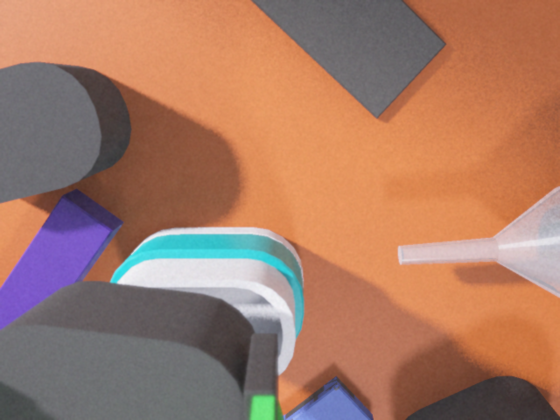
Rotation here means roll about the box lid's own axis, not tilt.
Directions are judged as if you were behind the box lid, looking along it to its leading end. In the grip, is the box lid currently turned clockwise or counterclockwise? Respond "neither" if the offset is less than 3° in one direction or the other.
clockwise
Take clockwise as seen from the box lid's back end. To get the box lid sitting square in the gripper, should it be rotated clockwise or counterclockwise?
counterclockwise
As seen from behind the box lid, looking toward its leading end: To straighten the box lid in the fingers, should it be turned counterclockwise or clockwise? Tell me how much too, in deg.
7° counterclockwise
